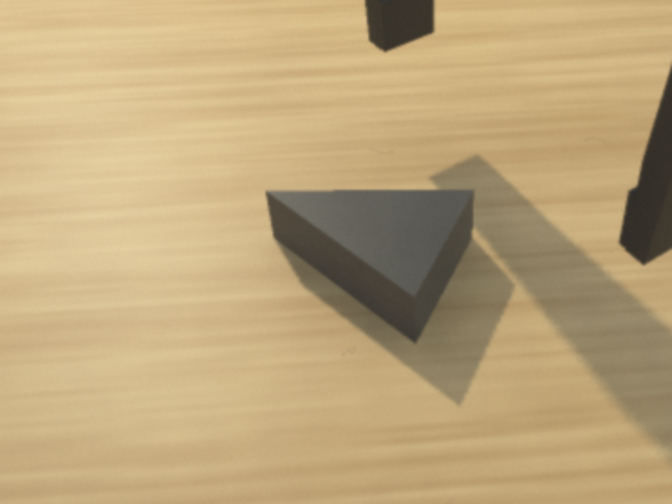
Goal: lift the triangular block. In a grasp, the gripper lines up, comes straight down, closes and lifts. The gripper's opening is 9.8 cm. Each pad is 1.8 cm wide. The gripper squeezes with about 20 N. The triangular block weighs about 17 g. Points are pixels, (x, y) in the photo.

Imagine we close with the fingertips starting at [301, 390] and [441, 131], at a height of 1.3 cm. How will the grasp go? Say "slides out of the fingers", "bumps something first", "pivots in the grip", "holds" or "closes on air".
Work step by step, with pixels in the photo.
Way in: clear.
The fingers overlap it by 0.5 cm from their tips.
Width at the pads: 3.4 cm
Once gripped, the pads press on it about 20° from head-on.
Weight: about 17 g
Center of mass: [384, 247], 0.1 cm horizontally from the middle of where it's gripped
The pads can hold that.
Answer: holds
